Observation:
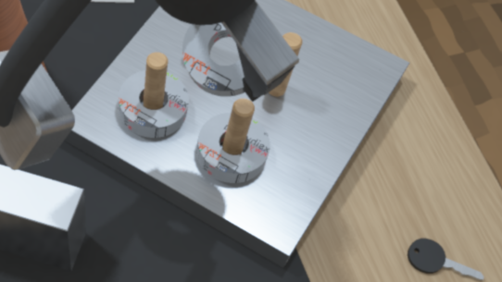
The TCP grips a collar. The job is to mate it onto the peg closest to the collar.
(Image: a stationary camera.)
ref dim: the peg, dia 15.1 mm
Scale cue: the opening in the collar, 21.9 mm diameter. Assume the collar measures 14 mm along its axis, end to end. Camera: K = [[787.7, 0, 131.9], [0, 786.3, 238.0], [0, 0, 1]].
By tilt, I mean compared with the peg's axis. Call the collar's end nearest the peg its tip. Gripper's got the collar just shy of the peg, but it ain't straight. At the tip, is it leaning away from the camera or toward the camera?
Away

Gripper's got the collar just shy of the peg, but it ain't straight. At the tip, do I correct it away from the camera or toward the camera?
Toward

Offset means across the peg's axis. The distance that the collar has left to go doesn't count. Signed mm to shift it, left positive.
-18 mm

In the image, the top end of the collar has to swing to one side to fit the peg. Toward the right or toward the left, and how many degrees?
Toward the right, 7°

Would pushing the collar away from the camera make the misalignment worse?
No
